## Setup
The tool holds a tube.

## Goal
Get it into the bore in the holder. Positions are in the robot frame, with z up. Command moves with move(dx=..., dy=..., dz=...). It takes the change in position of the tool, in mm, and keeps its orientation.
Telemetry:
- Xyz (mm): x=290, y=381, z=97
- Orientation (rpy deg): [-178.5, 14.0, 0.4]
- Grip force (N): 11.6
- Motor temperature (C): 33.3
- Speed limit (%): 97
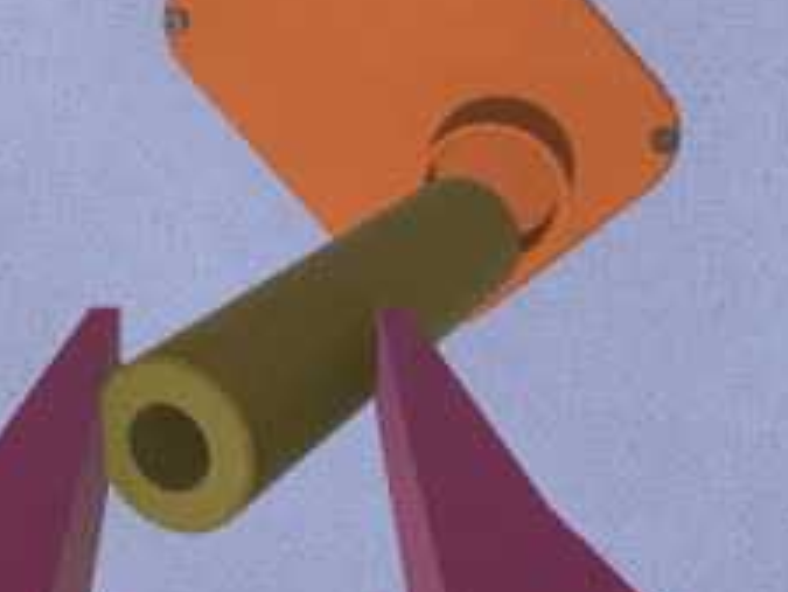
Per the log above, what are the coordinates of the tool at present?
x=290, y=381, z=97

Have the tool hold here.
move(dx=0, dy=0, dz=0)
